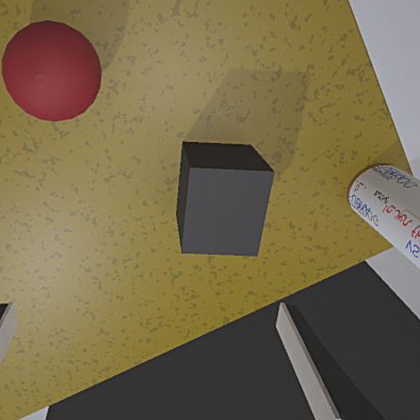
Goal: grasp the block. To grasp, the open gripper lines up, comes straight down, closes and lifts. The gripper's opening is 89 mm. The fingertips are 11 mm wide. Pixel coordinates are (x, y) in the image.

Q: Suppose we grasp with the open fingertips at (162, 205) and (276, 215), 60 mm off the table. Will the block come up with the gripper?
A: Yes.
